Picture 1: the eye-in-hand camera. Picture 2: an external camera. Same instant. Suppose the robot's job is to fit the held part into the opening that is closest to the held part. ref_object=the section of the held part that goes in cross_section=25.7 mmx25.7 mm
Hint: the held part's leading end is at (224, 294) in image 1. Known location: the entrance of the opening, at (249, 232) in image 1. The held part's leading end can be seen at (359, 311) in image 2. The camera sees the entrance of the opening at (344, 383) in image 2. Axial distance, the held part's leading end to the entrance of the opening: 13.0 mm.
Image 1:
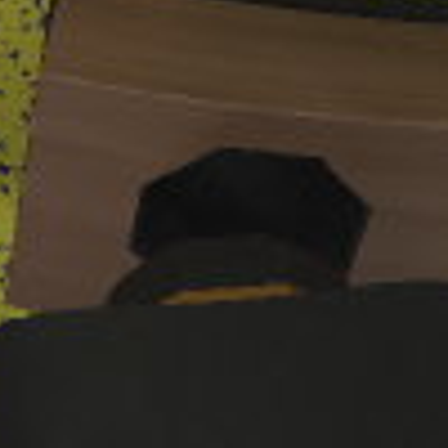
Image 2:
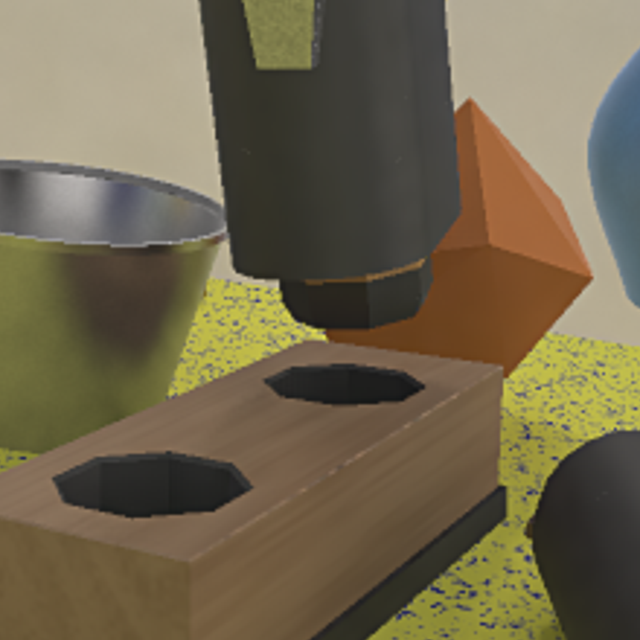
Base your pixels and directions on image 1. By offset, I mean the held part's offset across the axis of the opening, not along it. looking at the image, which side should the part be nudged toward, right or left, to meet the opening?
right

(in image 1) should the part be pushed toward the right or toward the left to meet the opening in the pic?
toward the right

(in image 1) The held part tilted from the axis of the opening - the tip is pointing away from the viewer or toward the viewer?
Toward

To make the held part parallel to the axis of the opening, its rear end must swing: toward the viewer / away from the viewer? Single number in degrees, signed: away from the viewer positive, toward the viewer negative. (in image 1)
-6

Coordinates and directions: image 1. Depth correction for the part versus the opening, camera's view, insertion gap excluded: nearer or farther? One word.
farther

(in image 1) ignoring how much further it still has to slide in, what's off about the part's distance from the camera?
it's too close
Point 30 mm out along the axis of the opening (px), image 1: (256, 411)
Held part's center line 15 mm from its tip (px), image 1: (240, 396)
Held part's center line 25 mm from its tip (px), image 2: (345, 176)
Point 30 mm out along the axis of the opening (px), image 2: (347, 220)
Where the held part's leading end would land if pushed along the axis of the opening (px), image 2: (357, 380)
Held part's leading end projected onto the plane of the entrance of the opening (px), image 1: (223, 223)

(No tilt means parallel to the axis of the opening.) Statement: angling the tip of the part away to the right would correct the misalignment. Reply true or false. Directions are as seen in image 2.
false

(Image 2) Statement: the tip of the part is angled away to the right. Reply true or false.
true
